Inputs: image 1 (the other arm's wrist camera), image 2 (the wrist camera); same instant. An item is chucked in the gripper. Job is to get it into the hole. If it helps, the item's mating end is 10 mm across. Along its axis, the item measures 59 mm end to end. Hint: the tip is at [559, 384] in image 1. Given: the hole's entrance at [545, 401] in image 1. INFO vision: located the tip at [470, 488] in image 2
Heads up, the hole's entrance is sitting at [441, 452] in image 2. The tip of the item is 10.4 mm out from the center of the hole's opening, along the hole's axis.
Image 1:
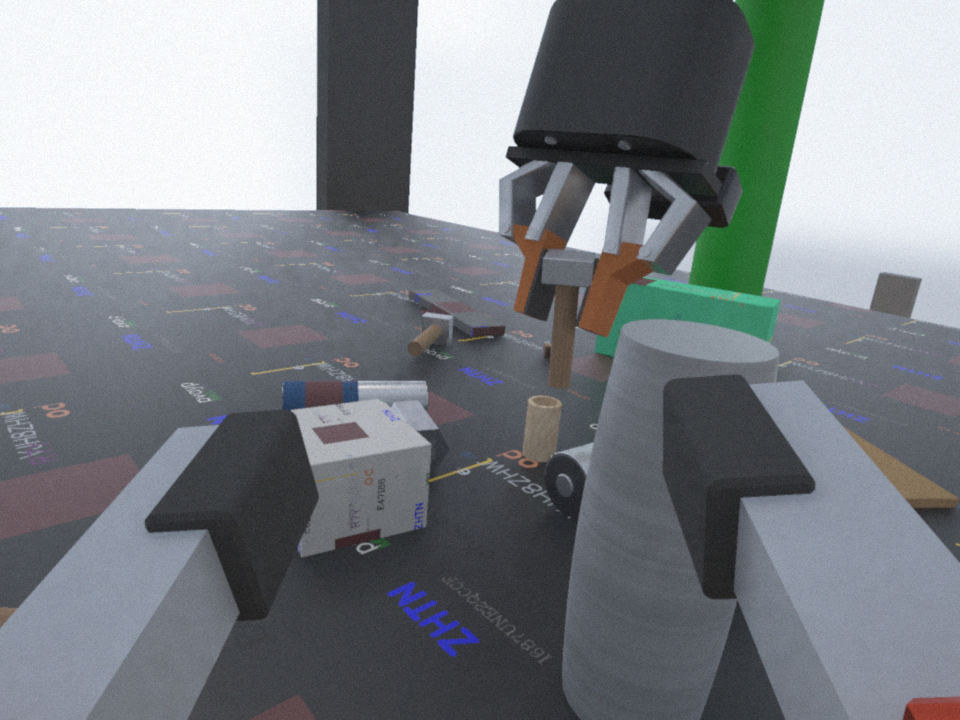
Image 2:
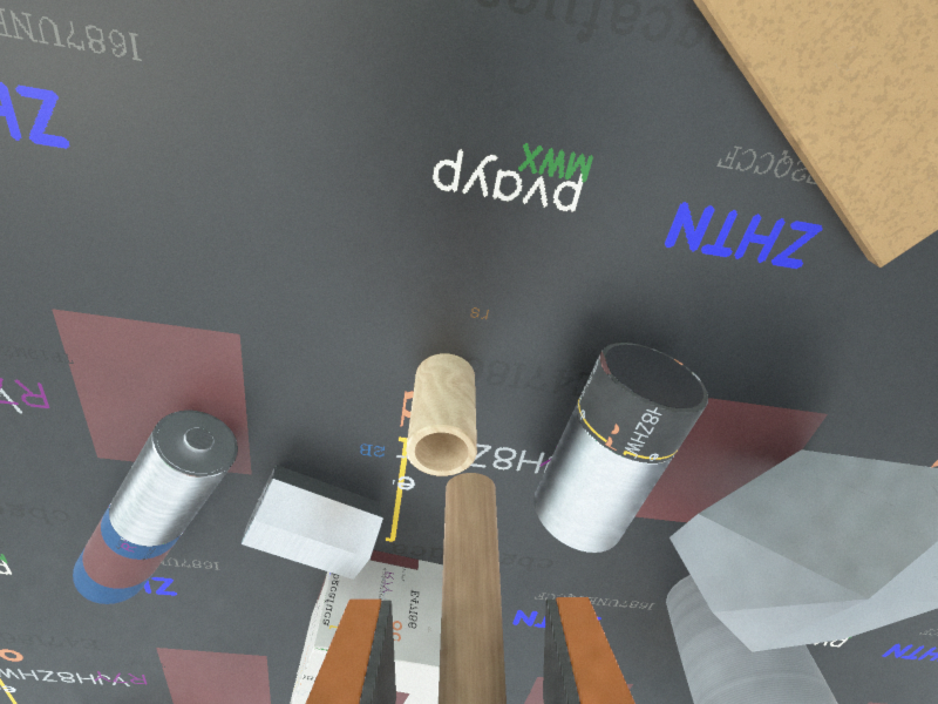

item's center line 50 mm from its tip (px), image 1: [568, 276]
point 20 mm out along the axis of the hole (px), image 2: [437, 528]
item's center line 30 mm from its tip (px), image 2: [471, 644]
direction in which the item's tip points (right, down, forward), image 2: [0.00, -0.62, 0.79]
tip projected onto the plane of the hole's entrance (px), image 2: [470, 452]
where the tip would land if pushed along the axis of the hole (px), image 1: [556, 405]

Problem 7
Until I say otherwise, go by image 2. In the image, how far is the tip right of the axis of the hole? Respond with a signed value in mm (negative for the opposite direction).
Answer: +6.3

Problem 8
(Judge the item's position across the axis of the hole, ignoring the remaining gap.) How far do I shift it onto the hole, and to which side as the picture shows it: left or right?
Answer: 6.3 mm to the left

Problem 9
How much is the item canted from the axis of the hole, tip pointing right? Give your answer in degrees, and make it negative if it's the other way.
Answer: 0

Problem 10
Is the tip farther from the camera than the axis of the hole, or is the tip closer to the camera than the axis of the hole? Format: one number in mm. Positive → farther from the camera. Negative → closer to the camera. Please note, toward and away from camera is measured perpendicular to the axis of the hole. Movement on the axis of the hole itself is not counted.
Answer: -0.2

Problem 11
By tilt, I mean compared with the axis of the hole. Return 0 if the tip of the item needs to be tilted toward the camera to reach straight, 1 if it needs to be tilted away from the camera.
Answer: 1

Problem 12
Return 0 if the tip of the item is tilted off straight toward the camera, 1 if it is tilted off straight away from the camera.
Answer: 0

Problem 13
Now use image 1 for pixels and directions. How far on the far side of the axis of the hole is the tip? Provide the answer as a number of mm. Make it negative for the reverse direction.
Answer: -3.2
